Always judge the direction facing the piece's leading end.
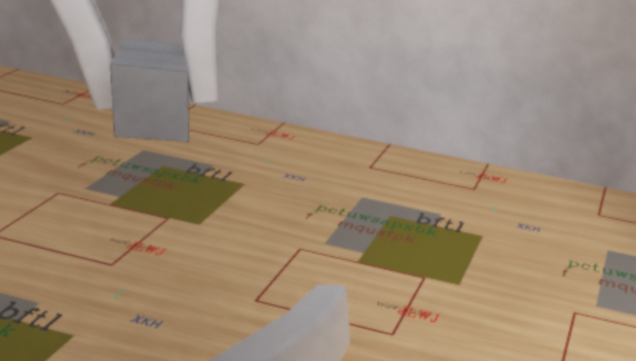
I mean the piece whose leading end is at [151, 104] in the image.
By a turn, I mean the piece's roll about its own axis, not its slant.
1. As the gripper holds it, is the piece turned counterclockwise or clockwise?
Clockwise
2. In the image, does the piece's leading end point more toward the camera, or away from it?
Toward
